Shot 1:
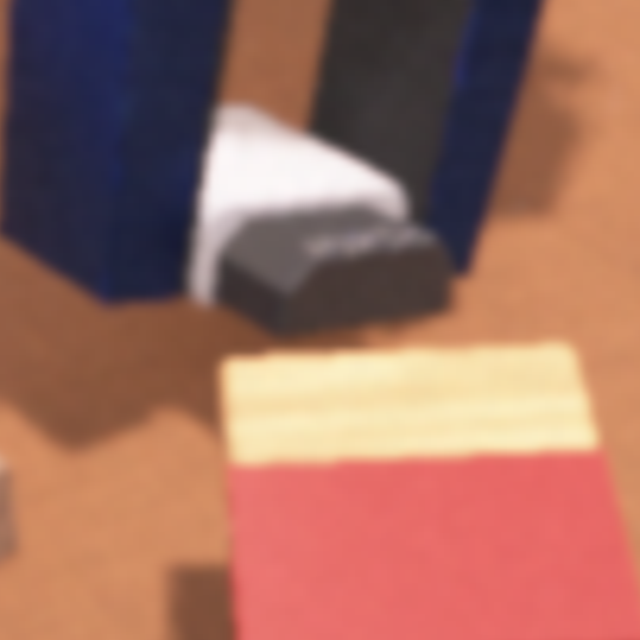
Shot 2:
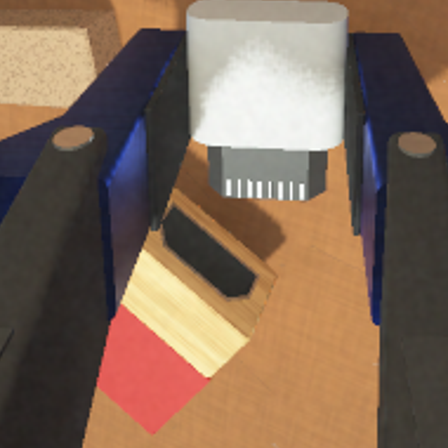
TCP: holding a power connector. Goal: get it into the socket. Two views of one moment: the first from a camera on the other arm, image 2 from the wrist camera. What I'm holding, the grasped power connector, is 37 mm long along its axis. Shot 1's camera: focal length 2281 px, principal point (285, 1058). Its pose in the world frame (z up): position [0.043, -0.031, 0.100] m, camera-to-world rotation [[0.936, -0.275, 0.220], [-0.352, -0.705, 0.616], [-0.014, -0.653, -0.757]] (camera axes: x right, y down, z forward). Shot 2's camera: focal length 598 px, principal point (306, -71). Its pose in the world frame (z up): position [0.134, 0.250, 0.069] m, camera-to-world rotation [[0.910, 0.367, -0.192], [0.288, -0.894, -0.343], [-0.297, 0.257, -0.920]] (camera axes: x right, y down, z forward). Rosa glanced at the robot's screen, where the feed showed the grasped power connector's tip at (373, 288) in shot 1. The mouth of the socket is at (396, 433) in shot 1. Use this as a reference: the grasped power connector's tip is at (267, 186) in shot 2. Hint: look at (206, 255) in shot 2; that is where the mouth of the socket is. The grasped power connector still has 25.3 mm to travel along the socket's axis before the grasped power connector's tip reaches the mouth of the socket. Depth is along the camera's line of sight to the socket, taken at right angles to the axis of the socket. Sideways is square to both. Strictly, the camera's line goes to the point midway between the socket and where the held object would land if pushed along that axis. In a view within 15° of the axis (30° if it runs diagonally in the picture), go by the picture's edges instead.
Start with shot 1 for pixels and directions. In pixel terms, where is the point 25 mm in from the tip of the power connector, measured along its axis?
(224, 202)
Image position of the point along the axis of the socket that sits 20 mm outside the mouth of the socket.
(377, 317)
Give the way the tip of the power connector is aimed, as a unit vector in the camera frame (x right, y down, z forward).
[0.62, 0.56, -0.56]
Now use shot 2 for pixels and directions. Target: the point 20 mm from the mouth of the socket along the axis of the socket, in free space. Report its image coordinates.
(254, 201)
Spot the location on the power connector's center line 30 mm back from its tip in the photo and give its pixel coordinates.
(267, 43)
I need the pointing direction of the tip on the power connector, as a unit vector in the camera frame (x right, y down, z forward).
[-0.01, 0.97, 0.22]
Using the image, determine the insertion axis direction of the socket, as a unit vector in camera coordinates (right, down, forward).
[-0.54, 0.75, 0.38]
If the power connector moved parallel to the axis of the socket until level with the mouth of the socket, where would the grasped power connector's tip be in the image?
(205, 255)
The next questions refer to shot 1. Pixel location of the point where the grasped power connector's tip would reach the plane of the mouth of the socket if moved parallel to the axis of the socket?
(396, 433)
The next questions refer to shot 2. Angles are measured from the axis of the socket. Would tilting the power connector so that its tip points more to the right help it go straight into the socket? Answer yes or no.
no
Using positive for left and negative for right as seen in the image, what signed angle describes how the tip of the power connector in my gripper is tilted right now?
-35°
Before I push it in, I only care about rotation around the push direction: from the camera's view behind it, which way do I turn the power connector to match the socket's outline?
Clockwise
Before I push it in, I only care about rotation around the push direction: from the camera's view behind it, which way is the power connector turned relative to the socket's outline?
Counterclockwise
